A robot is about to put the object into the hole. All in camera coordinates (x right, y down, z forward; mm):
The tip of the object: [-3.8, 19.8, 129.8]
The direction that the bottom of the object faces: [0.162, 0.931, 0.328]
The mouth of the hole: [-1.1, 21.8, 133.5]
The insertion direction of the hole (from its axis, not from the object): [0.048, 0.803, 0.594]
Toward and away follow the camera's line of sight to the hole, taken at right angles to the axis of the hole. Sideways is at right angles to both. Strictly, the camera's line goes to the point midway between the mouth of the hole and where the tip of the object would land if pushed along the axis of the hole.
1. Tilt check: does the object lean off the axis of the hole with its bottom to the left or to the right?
right
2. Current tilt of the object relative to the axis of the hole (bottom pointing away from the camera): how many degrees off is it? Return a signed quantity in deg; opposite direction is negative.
-17
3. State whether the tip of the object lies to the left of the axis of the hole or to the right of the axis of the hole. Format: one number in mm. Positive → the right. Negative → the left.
-2.7
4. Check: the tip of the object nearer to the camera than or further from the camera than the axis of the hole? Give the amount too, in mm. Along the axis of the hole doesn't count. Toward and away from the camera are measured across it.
nearer, 1.7 mm
